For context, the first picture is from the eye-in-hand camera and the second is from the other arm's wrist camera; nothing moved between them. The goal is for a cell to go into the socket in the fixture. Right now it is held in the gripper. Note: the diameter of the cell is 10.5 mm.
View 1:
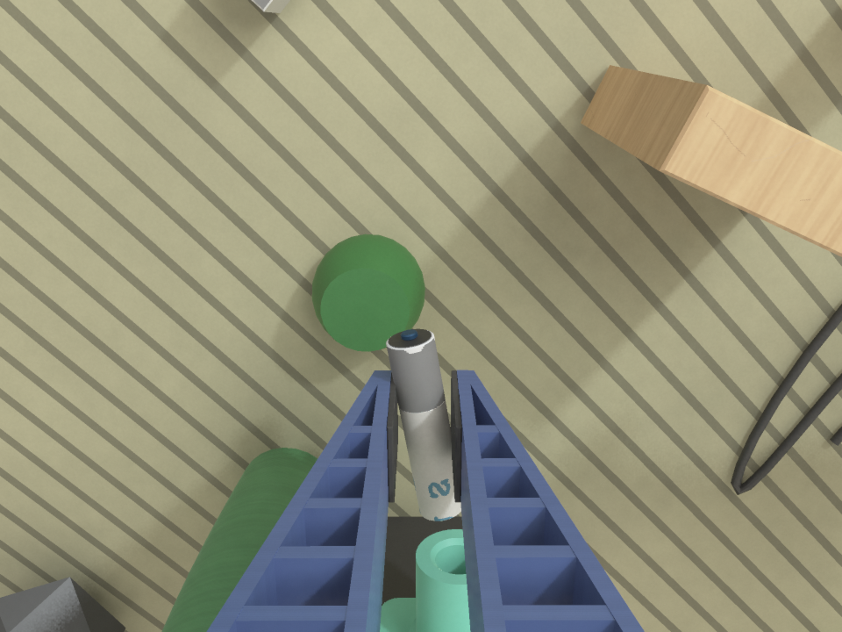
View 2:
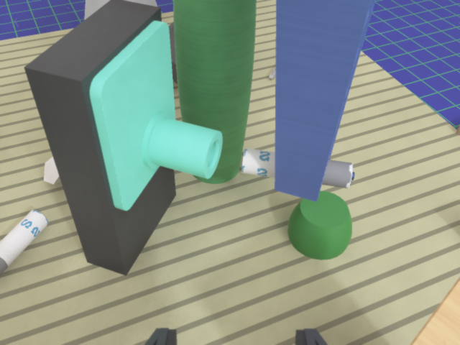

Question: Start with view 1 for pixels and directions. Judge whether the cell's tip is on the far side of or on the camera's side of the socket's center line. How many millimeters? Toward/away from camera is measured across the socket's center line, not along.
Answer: 2.2 mm to the far side
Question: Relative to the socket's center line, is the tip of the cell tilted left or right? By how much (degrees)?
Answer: 9° right
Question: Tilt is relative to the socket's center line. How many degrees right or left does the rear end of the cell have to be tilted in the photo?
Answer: 9° right.
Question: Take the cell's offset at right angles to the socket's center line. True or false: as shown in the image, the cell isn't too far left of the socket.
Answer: False
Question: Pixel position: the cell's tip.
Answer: [441, 508]
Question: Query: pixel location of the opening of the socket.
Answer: [458, 555]
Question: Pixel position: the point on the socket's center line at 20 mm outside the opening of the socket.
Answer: [459, 483]
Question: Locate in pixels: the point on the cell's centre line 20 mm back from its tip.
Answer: [428, 434]
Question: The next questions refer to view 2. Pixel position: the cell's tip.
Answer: [243, 160]
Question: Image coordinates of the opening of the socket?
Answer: [213, 155]
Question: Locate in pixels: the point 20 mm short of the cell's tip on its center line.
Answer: [291, 167]
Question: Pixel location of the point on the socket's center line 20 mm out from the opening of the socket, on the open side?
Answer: [260, 167]
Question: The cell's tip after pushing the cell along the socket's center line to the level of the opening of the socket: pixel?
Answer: [217, 153]
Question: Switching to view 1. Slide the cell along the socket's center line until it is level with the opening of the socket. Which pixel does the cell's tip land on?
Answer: [441, 549]
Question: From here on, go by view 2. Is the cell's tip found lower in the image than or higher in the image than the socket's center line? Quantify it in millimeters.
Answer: 1.0 mm higher
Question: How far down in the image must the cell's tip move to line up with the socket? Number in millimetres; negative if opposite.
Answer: 1.0
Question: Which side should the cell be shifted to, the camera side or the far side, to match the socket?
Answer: The camera side, 4.4 mm.
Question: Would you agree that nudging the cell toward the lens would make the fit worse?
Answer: No
